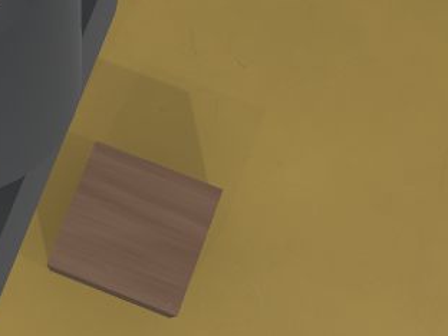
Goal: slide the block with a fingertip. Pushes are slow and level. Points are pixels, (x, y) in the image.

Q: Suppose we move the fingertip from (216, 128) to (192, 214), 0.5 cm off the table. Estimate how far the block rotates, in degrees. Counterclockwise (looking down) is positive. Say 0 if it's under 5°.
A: -20
